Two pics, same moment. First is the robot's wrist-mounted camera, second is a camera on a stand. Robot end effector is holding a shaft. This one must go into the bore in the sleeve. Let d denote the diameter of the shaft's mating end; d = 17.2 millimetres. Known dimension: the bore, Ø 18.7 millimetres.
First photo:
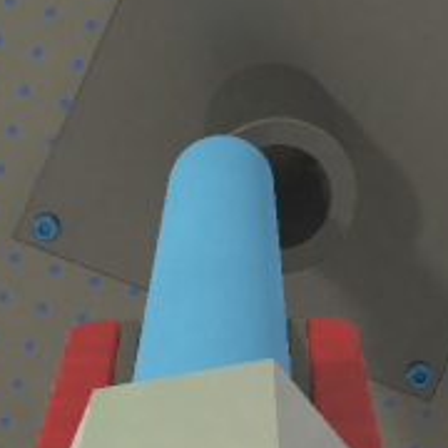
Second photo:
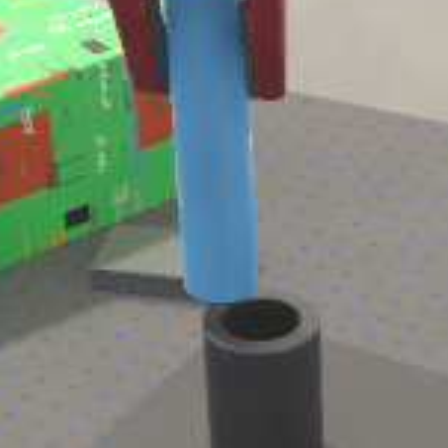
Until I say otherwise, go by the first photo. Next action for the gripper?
Move the shaft 9 mm to the right and 5 mm further from the camera. Then push it straight in.
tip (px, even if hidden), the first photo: [221, 182]
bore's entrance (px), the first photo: [277, 197]
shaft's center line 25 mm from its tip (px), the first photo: [218, 246]
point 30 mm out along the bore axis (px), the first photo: [285, 277]
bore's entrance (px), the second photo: [260, 319]
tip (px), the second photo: [221, 290]
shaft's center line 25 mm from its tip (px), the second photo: [216, 195]
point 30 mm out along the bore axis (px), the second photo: [255, 205]
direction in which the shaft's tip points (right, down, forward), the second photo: [-0.02, 0.73, 0.68]
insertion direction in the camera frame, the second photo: [-0.02, 0.73, 0.68]
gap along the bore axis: 4 mm
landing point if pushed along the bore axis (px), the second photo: [222, 306]
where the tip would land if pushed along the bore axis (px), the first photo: [221, 172]
